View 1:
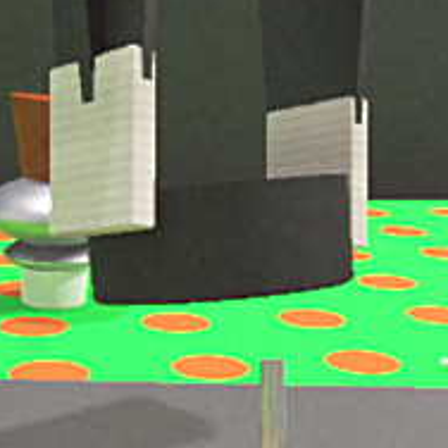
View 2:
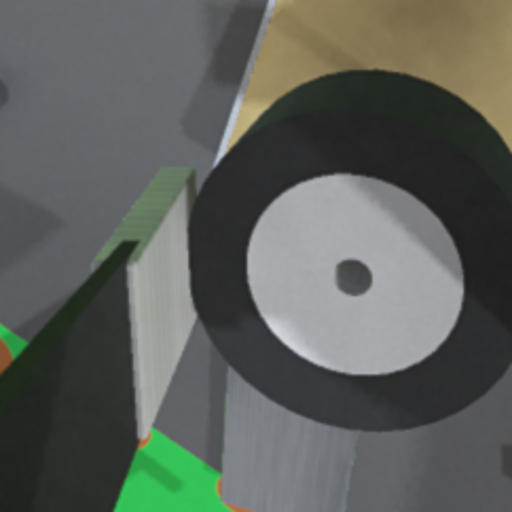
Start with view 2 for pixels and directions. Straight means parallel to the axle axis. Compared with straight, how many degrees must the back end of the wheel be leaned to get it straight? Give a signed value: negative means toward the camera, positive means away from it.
+6°
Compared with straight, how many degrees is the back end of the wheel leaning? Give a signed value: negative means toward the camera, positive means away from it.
-6°
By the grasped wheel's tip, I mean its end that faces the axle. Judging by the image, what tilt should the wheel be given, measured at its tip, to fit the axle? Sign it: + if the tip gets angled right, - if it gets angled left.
-2°
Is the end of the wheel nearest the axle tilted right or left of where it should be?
right
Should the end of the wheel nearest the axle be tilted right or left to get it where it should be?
left
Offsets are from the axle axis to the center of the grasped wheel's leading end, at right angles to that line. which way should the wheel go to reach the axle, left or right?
right
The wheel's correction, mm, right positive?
6.9 mm
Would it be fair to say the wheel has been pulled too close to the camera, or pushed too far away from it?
pulled
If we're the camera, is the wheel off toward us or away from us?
toward us
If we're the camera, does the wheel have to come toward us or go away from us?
away from us
